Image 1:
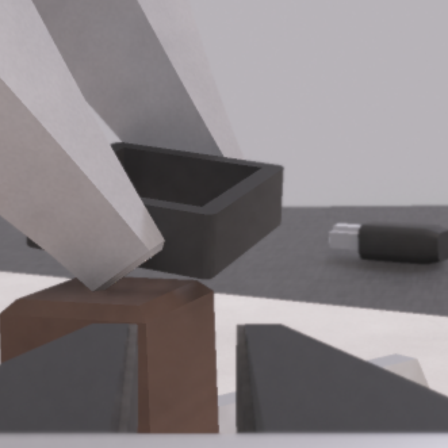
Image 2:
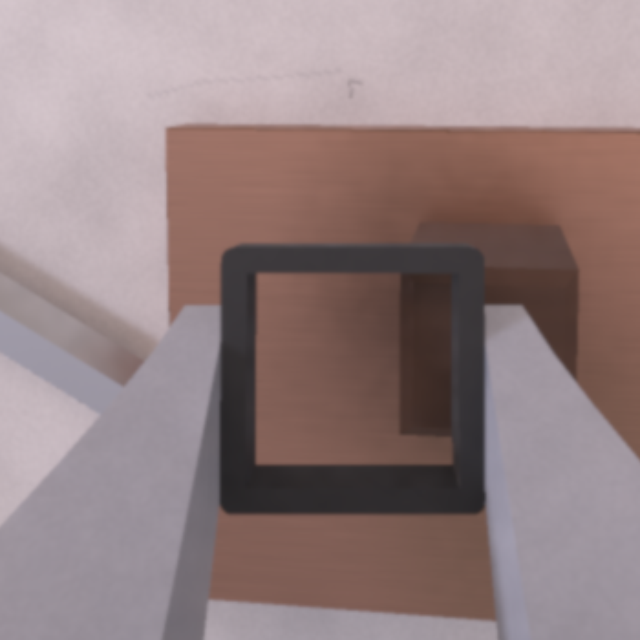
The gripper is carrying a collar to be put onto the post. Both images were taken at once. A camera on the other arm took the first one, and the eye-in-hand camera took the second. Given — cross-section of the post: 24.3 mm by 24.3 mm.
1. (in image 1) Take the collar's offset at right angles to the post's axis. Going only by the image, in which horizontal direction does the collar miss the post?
Rightward
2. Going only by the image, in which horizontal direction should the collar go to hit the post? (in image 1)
Leftward
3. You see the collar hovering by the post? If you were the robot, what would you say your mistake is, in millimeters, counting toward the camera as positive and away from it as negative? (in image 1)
-15 mm
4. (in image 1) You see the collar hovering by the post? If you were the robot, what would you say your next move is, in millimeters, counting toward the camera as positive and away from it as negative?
+15 mm
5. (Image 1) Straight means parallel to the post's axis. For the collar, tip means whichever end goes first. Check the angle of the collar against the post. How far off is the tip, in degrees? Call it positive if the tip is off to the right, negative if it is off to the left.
-4°
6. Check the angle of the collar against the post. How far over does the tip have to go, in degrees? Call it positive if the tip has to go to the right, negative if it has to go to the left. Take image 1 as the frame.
+4°
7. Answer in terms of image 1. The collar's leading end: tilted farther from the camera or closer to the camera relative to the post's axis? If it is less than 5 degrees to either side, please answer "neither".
farther
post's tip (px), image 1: (108, 289)
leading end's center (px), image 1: (158, 234)
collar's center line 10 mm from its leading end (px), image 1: (159, 176)
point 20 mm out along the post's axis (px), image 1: (103, 157)
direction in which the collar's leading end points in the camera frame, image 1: [-0.03, 0.98, 0.21]
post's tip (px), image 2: (487, 358)
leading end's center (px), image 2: (354, 364)
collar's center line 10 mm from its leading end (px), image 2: (352, 380)
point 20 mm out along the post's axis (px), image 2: (486, 412)
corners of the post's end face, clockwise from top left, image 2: (413, 282), (564, 287), (561, 434), (412, 427)
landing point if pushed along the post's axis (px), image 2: (360, 351)
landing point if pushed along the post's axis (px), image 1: (159, 269)
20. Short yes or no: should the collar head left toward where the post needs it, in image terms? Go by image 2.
No
